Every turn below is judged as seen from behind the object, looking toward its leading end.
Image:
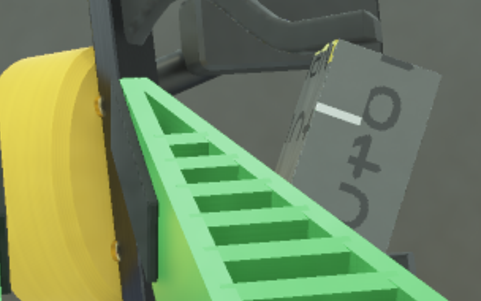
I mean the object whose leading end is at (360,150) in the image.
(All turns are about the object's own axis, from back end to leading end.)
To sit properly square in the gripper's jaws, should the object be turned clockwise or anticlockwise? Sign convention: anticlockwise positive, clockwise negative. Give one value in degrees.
-25.8
